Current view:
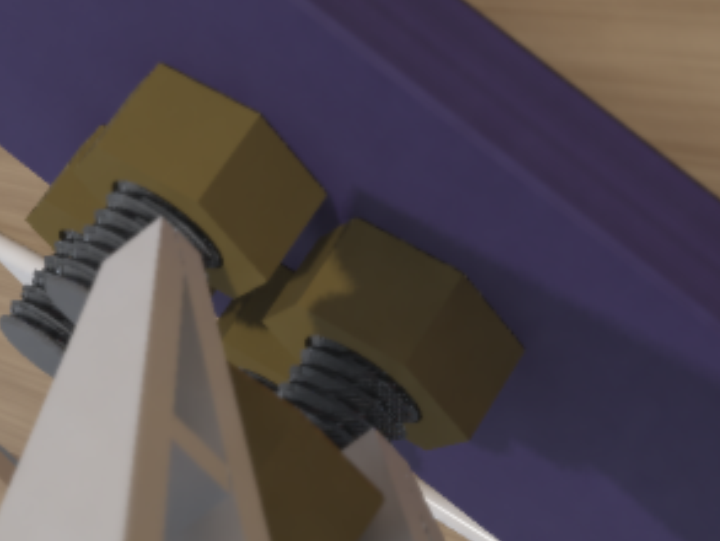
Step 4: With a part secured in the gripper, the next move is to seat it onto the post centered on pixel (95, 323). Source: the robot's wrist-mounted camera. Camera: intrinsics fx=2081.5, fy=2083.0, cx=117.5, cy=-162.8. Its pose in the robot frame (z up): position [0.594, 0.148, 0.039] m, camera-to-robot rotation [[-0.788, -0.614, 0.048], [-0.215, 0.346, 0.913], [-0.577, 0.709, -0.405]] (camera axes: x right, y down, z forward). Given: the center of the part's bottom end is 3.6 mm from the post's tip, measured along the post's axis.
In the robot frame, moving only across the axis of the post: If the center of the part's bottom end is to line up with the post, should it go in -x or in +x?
+x

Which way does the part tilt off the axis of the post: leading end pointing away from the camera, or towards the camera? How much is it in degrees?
5° towards

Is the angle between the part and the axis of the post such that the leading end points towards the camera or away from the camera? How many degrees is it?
5° towards

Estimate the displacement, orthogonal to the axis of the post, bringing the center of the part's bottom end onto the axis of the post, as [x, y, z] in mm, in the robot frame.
[9.5, 25.3, 0.0]

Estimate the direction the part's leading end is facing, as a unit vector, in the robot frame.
[-0.01, -0.10, -1.00]

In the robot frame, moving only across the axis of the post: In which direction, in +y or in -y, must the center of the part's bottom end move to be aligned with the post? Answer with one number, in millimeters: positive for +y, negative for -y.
+25.3

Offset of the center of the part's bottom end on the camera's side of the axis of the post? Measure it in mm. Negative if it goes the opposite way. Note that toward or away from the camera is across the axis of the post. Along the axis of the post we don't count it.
+23.9

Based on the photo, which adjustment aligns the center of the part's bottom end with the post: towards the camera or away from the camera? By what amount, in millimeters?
23.9 mm away

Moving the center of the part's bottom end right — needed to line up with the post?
No

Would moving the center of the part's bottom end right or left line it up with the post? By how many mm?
12.7 mm left

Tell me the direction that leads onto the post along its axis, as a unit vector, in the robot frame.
[0.00, 0.00, -1.00]
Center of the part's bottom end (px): (265, 412)
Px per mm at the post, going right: 13.6
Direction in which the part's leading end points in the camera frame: [0.61, -0.73, 0.32]
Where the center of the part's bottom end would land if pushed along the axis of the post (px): (297, 364)
